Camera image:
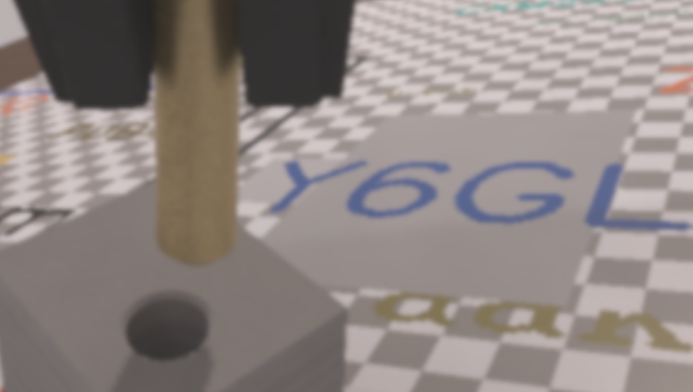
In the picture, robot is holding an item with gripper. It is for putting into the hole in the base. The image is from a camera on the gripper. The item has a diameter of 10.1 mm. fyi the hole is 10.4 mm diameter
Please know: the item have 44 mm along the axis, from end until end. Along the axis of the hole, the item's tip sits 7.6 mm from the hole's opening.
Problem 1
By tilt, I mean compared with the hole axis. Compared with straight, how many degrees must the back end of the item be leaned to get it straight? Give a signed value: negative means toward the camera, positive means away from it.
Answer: -2.6°

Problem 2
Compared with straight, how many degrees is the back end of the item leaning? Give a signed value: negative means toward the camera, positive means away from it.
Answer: +2.6°

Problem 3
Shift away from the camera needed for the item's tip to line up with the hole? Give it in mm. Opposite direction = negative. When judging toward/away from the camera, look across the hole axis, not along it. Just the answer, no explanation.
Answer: -4.3

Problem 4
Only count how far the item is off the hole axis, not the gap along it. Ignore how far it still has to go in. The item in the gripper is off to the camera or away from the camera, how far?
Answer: Away from the camera, 4.3 mm.

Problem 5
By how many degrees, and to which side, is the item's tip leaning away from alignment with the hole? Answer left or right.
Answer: 1.9 degrees, left

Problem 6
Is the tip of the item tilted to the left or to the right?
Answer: The tip is tilted to the left.

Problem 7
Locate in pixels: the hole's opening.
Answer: (167, 323)

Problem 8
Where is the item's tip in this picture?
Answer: (196, 248)

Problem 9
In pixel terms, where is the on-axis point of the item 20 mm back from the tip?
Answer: (197, 103)

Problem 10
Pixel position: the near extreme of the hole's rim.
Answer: (167, 356)

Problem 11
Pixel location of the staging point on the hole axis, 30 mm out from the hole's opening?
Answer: (156, 110)

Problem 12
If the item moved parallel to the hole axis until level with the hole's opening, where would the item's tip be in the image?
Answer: (198, 296)

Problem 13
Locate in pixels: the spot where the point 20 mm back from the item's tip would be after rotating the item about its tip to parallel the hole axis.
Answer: (192, 107)

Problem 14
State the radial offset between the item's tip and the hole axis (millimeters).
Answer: 5.9

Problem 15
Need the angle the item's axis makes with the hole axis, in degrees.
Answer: 3.2
